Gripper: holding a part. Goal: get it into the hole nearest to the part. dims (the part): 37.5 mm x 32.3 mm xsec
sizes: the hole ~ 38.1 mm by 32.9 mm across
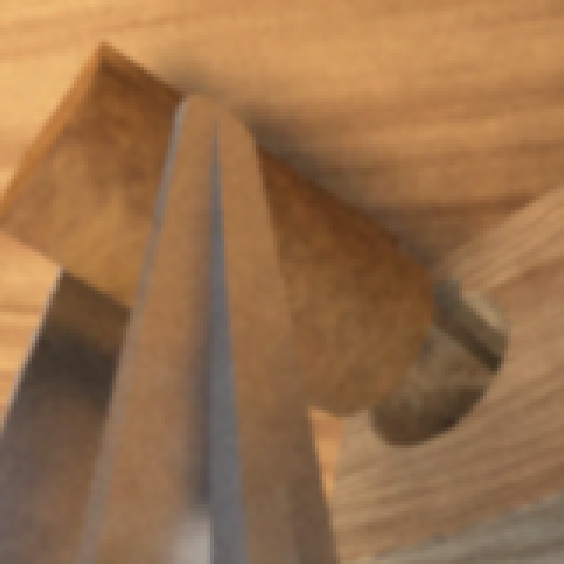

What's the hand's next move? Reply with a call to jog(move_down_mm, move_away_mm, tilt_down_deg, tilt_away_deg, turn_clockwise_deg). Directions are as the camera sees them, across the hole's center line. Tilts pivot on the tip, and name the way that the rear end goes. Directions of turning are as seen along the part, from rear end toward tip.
jog(-3.2, -2.8, -7, 1, -8)
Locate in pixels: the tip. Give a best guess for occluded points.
[370, 337]
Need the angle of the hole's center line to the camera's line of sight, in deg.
55
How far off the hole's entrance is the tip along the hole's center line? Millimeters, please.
14 mm
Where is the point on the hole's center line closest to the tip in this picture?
[387, 328]
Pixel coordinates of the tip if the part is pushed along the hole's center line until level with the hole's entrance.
[418, 374]
